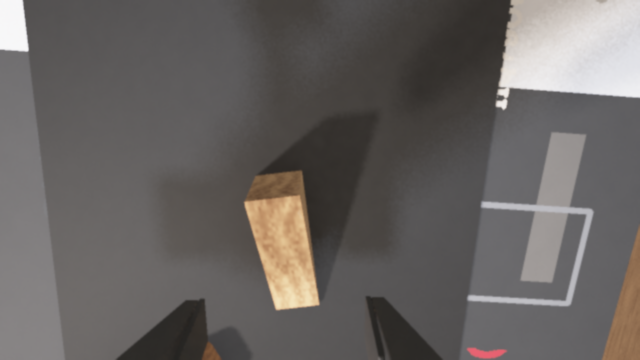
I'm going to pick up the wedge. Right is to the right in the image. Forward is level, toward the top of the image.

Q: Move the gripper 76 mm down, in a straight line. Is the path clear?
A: Yes.
